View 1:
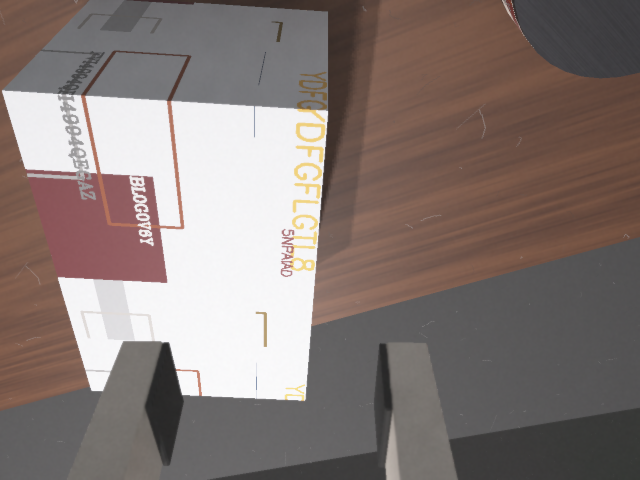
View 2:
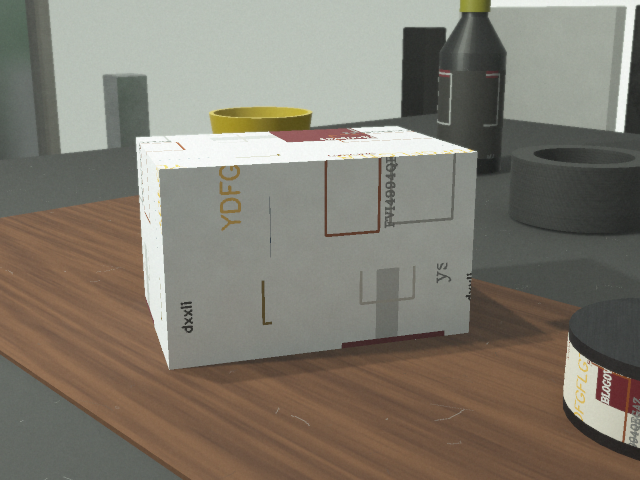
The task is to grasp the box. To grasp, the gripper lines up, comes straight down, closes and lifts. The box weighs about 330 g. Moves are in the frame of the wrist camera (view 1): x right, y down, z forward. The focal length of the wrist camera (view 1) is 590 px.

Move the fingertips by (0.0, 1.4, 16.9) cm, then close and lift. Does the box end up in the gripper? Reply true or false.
false
